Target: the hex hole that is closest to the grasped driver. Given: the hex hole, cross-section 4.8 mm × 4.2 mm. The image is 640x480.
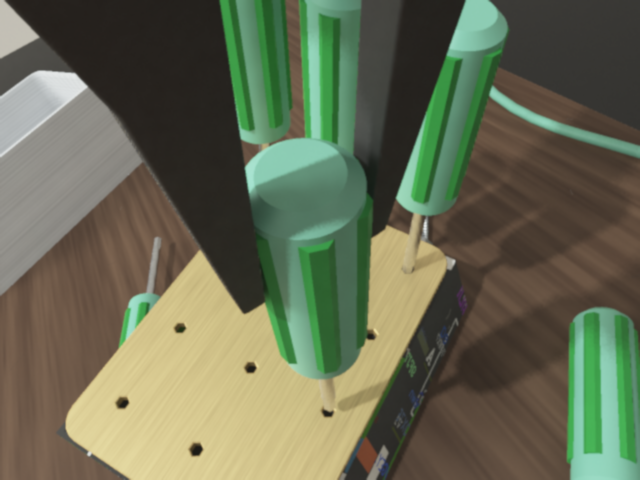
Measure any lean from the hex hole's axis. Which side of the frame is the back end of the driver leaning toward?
Left
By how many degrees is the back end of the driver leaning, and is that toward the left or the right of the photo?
2°, toward the left.
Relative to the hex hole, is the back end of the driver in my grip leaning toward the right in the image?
No
